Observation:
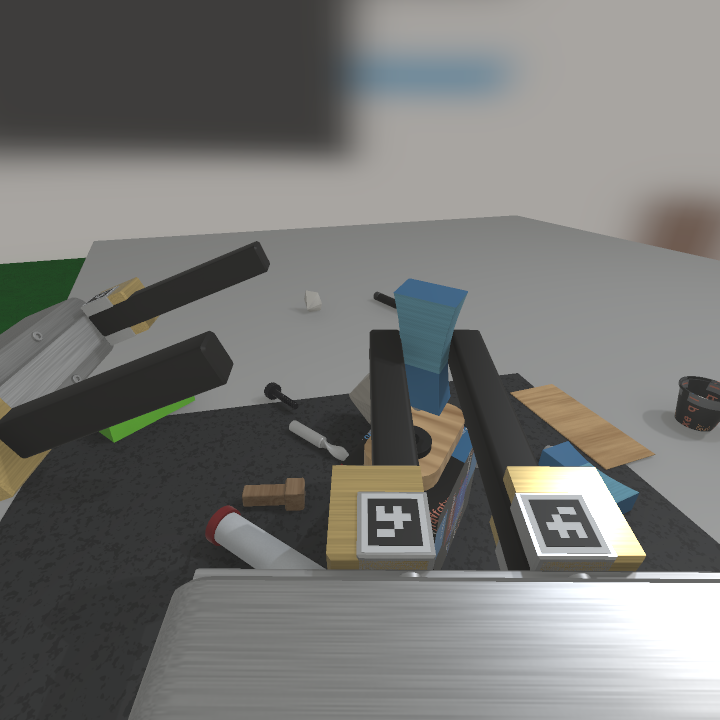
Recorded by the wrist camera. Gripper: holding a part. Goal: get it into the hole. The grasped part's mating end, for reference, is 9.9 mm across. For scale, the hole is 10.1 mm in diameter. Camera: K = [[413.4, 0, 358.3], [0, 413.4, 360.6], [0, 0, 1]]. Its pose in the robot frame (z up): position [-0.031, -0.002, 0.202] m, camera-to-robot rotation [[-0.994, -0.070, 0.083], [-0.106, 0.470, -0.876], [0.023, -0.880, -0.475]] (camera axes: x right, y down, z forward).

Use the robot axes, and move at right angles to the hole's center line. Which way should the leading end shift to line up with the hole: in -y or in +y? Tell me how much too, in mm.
+y, 6 mm
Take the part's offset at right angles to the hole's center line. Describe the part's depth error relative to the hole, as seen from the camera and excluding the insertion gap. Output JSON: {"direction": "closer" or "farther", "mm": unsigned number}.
{"direction": "farther", "mm": 6}
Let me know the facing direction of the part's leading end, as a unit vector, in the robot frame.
[-0.01, -0.13, -0.99]
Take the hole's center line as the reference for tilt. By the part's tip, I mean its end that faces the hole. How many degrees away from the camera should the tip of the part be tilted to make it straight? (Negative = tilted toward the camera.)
-7.3°
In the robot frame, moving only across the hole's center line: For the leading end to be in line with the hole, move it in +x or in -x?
+x
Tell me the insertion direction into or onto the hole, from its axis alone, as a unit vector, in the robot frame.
[0.00, 0.00, -1.00]
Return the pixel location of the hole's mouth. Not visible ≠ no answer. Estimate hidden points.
(408, 437)
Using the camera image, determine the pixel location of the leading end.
(418, 407)
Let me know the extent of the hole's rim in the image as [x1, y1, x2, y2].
[398, 431, 419, 444]
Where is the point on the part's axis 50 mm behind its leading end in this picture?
(428, 313)
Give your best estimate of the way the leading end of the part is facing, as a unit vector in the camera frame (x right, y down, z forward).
[0.00, 0.81, 0.58]
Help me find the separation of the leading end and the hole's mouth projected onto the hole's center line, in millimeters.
14 mm
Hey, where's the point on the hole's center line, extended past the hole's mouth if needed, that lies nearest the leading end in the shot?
(411, 413)
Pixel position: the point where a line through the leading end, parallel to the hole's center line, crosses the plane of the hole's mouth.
(415, 431)
